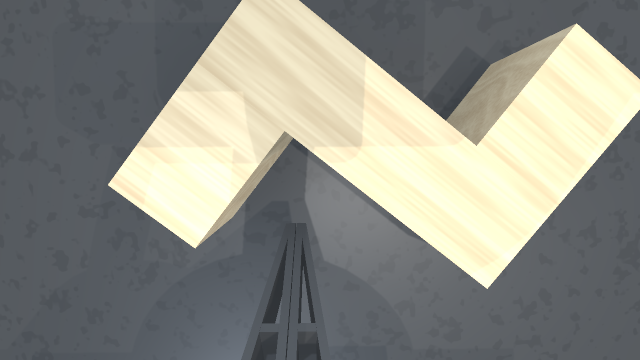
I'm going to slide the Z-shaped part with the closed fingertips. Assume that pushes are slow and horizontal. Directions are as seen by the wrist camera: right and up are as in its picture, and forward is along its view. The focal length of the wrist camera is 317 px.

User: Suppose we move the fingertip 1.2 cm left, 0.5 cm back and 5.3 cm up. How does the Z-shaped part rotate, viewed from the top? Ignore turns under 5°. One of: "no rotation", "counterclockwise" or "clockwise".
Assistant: clockwise

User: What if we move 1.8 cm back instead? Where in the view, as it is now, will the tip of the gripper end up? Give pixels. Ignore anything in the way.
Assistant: [290, 251]

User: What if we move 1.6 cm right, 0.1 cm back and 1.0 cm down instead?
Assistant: [355, 272]
